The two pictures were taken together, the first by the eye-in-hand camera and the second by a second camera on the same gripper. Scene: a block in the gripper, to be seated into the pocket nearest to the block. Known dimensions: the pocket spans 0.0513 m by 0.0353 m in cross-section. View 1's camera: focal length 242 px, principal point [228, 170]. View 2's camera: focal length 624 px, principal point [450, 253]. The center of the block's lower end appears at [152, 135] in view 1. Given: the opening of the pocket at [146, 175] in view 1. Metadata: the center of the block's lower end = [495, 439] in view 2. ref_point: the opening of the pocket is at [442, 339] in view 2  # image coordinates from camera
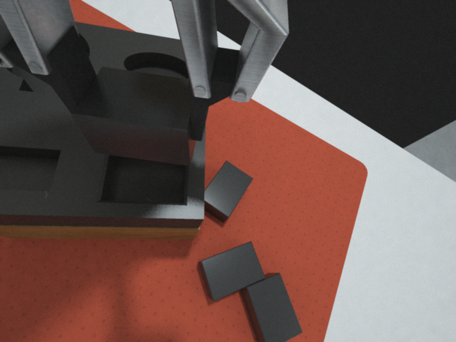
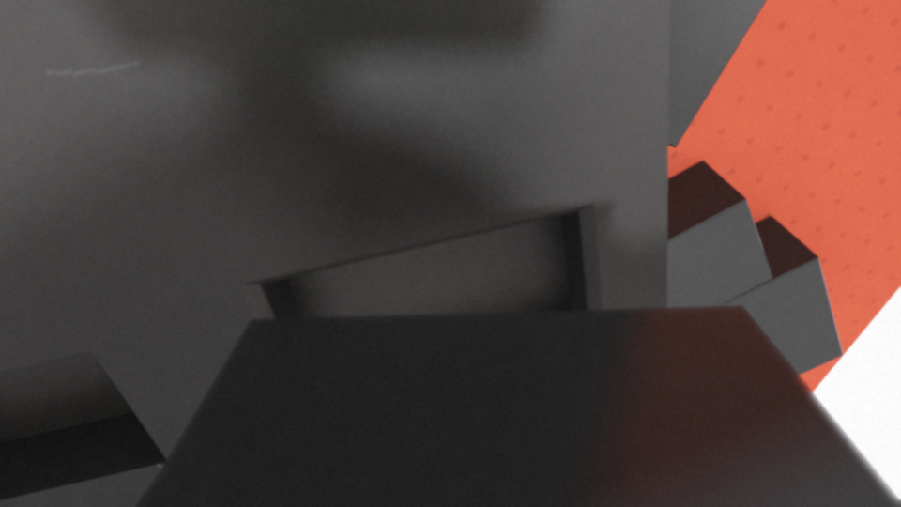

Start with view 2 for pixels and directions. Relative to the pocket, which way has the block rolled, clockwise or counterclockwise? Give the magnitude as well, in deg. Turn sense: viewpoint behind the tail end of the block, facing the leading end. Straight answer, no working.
Clockwise, 9°

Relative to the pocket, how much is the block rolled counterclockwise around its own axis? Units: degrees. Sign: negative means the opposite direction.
-9

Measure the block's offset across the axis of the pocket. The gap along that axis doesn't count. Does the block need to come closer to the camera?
No.

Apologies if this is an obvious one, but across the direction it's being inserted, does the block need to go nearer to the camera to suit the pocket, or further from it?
further

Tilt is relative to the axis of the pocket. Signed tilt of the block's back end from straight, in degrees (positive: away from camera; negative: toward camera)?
-9°

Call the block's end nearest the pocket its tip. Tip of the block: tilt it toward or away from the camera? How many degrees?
Toward, 9°
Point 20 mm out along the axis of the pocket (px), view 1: [143, 162]
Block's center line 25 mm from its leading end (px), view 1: [142, 101]
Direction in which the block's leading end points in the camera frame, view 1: [-0.09, 0.53, 0.84]
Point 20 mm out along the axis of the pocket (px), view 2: [458, 430]
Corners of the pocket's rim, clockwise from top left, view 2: [258, 291], [583, 217], [596, 378], [326, 440]
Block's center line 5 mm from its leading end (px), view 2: [497, 471]
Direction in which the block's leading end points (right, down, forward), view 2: [0.02, -0.42, 0.91]
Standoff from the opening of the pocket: 33 mm
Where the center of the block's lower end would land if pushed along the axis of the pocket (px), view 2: [457, 278]
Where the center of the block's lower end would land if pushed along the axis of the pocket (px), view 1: [155, 159]

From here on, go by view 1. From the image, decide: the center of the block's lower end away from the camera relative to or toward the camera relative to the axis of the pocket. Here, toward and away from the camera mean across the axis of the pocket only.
Away

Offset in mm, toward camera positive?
-10 mm
